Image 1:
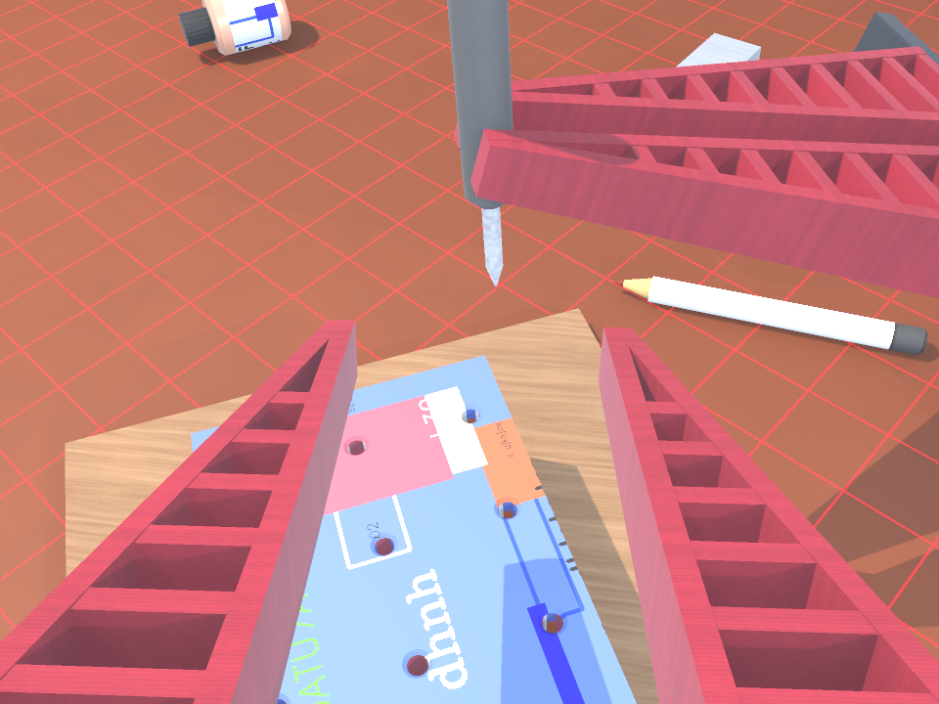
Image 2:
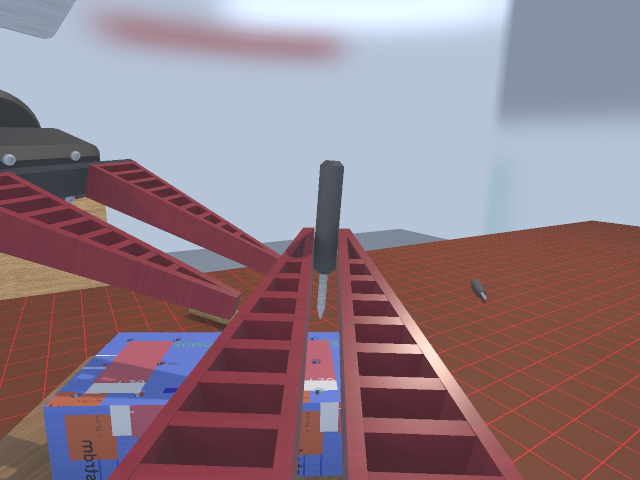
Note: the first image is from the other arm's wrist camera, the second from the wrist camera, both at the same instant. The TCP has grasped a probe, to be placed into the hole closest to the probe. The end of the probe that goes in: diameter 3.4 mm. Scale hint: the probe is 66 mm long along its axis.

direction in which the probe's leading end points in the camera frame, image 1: [0.07, 0.71, 0.70]
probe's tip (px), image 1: (495,285)
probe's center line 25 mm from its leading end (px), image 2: (324,262)
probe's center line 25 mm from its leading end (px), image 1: (489,180)
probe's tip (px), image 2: (320,319)

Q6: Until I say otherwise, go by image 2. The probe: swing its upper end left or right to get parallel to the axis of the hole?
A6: left

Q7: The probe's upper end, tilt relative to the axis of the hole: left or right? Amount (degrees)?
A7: right, 2.9 degrees
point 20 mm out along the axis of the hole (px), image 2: (319,351)

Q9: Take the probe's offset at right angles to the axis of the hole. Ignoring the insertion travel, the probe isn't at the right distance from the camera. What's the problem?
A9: It's too close to the camera.
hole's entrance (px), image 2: (318,390)
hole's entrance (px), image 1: (470,414)
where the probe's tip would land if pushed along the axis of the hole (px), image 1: (501,407)
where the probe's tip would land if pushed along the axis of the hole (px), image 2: (318,400)
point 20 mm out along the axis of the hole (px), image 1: (464,355)
